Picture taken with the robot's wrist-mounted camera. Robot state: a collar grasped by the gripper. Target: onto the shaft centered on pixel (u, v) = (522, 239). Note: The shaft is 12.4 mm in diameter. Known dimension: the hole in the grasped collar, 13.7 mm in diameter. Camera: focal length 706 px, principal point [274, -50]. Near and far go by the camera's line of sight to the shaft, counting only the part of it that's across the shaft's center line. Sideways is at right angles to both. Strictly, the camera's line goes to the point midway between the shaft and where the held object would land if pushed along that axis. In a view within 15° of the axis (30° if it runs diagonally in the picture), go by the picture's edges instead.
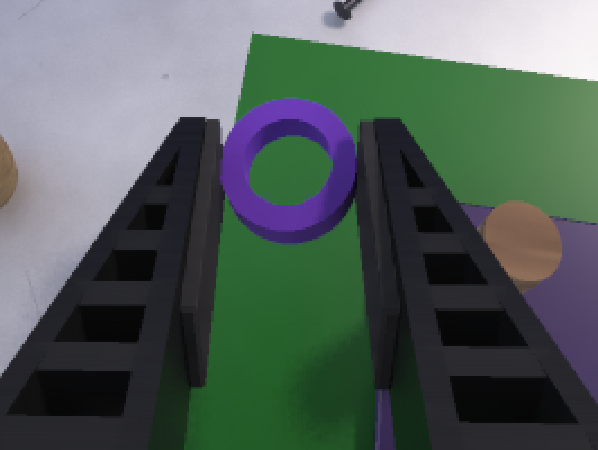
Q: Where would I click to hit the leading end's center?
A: [291, 176]

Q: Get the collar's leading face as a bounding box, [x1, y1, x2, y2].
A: [226, 115, 358, 244]

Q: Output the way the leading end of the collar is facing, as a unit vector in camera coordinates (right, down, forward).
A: [0.12, 0.64, 0.76]

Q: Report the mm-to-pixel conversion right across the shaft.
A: 6.9

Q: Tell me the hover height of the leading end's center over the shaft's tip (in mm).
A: 8 mm

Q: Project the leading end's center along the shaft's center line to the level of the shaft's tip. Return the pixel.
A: [290, 192]

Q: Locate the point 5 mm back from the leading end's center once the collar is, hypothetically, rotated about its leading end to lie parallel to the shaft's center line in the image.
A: [292, 165]

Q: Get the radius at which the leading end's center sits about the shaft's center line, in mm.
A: 38 mm
